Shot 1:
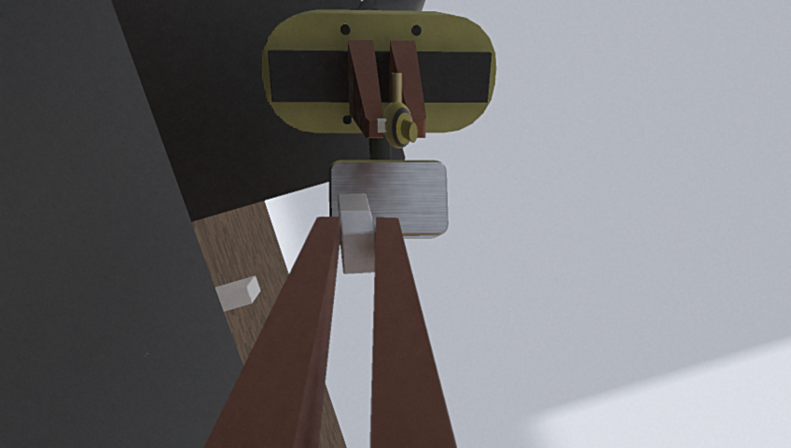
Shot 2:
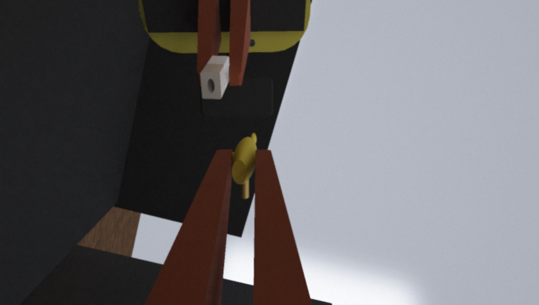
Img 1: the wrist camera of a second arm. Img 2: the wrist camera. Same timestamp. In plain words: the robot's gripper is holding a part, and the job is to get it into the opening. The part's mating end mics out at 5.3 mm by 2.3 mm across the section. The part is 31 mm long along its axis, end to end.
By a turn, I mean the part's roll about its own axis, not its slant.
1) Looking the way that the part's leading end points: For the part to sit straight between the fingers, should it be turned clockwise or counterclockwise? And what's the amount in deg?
0.5 degrees counterclockwise

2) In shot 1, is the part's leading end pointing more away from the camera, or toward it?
Toward
